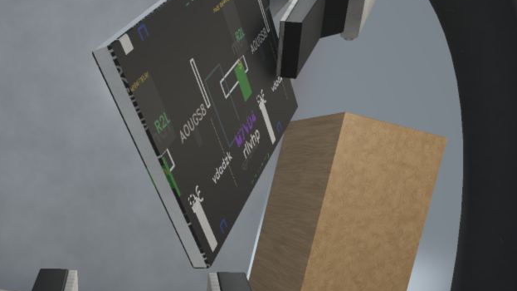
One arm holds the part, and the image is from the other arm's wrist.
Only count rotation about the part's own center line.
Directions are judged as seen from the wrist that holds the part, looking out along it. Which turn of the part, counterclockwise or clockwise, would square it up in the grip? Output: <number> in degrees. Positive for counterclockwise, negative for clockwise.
21
